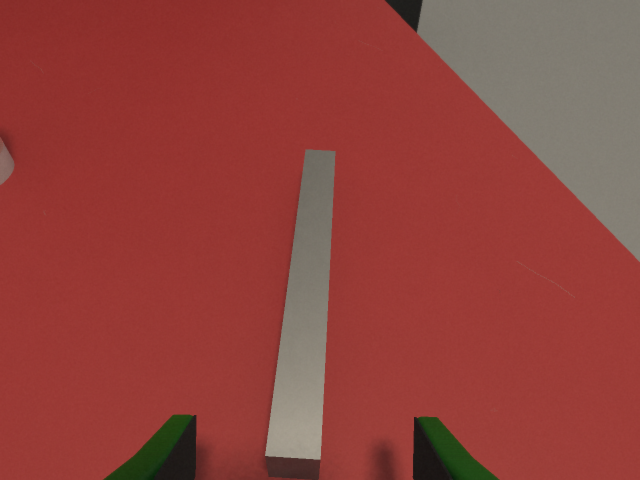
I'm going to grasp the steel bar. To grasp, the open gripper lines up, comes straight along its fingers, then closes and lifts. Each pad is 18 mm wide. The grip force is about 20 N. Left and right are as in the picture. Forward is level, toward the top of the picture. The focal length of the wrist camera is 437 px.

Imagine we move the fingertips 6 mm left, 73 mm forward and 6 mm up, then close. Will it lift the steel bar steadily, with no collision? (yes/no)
no
